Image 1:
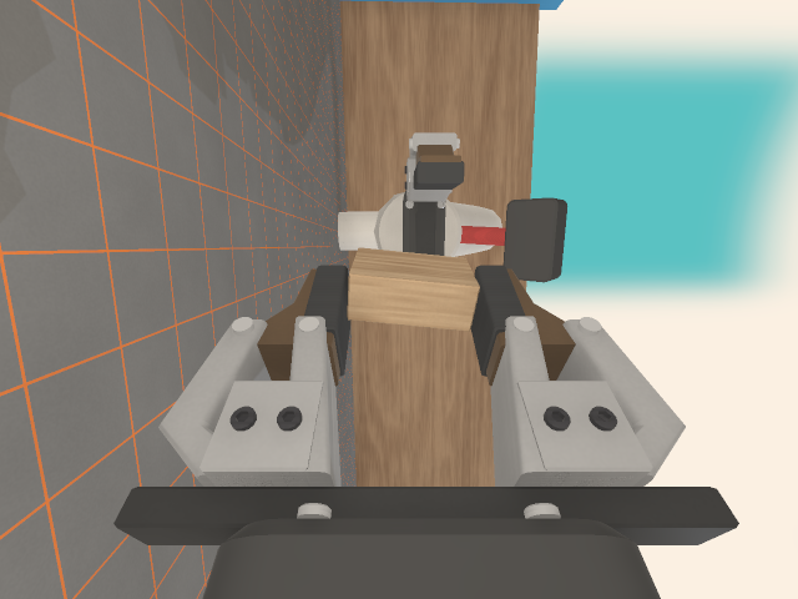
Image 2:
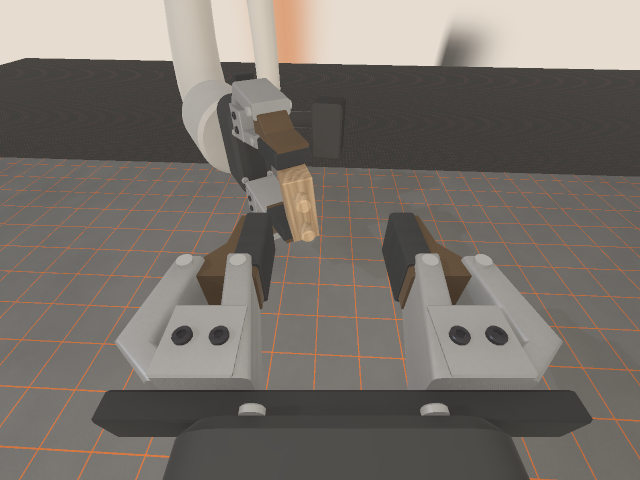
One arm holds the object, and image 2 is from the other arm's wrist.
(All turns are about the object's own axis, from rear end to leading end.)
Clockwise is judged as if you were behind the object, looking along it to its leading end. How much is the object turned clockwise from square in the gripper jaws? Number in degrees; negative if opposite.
+6
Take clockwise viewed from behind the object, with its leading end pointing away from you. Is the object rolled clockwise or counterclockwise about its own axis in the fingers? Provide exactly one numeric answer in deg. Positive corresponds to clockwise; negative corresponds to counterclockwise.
+6
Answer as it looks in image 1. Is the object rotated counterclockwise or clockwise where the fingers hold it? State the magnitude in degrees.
Clockwise, 6°
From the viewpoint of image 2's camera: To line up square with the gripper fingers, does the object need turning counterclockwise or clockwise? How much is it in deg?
Clockwise, 6°
